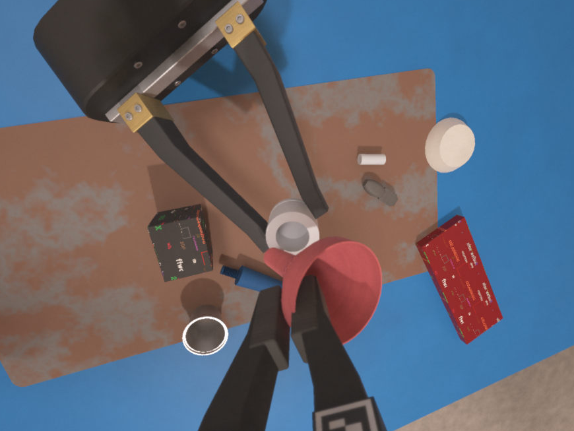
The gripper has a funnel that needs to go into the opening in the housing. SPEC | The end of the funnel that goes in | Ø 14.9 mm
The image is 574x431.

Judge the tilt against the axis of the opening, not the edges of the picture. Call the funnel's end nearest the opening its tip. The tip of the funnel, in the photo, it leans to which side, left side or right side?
left
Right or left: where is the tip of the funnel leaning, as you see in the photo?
left
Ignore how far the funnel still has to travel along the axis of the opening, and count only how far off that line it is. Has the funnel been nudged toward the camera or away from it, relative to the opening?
Away from it
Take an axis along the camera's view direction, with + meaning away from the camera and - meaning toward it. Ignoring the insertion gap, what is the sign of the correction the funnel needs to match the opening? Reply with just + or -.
-
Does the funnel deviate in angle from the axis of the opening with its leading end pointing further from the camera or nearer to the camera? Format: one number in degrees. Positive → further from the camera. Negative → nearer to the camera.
+15
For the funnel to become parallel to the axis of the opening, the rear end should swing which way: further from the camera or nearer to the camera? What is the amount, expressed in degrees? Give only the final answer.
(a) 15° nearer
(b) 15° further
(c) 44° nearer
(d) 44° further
b
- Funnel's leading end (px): (272, 256)
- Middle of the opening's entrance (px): (292, 236)
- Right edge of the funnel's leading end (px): (281, 256)
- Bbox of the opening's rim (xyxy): [275, 221, 309, 251]
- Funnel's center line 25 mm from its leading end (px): (293, 268)
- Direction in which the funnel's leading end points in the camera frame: [-0.53, -0.20, 0.82]
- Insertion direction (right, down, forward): [-0.01, -0.42, 0.91]
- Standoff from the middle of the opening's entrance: 3.8 mm
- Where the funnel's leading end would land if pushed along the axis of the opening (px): (272, 253)
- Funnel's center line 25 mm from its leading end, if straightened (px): (269, 279)
